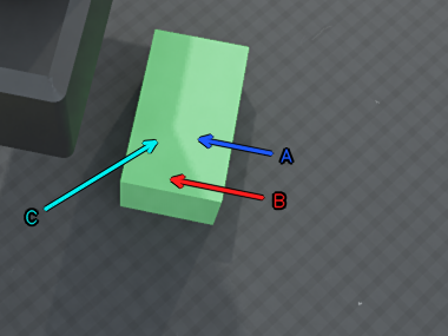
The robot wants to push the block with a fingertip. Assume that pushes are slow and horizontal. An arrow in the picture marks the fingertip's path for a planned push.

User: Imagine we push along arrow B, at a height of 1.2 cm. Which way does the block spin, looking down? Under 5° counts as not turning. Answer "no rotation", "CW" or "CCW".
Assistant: CW
